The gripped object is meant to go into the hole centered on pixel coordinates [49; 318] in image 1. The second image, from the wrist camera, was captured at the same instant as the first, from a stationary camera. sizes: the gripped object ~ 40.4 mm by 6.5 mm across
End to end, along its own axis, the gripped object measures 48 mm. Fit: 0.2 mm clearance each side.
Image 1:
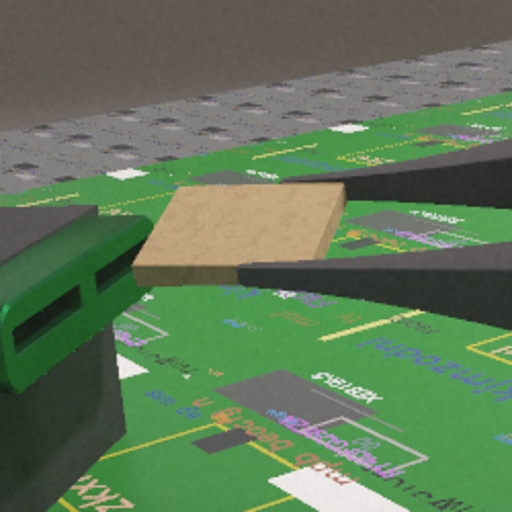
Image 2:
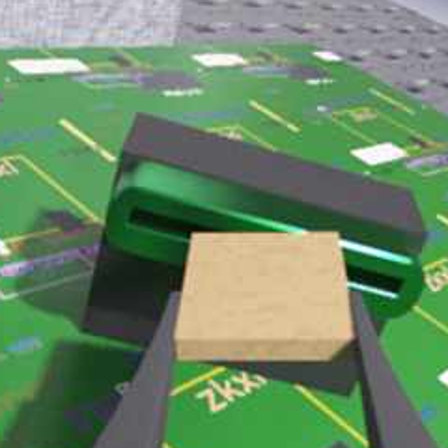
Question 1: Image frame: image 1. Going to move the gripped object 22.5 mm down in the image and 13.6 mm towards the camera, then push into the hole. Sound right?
No. Roll the gripped object 17 deg clockwise, as seen from its back end. Then make that move, and slide it straight in.
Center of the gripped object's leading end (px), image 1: (158, 234)
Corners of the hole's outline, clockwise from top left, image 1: (12, 330), (79, 284), (82, 307), (16, 355)
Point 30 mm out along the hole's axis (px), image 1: (152, 319)
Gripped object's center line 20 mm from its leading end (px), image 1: (227, 233)
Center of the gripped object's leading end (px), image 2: (265, 242)
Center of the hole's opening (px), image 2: (190, 232)
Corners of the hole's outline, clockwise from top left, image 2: (130, 206), (255, 240), (249, 257), (126, 224)
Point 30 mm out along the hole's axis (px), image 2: (181, 283)
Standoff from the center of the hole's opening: 26.1 mm
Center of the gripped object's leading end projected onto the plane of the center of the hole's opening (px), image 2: (265, 200)
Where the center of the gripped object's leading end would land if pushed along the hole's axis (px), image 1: (71, 236)
